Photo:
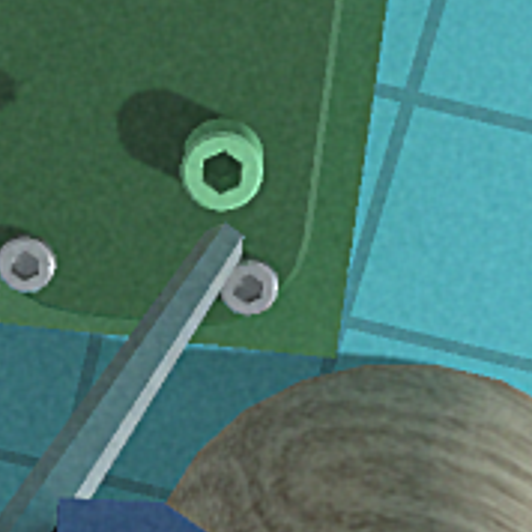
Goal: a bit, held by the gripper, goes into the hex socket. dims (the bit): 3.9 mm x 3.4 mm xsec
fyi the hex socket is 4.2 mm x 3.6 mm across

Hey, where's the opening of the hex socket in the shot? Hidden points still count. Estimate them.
(221, 172)

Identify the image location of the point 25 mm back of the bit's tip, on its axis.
(174, 317)

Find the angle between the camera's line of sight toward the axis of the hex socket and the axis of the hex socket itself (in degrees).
17.6

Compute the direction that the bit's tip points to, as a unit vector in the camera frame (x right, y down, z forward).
[0.23, -0.34, 0.91]

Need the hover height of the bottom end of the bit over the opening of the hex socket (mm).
9.7

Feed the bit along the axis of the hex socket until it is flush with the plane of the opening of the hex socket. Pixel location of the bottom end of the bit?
(226, 208)

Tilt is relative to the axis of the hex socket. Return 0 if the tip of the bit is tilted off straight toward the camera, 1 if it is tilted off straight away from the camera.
1

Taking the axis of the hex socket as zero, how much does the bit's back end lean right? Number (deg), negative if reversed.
-8.1

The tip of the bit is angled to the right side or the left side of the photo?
It is angled to the right side.

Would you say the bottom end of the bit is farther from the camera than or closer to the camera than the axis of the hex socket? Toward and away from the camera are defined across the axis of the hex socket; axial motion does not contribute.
Farther

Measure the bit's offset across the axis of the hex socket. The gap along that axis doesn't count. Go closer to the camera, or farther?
Closer.
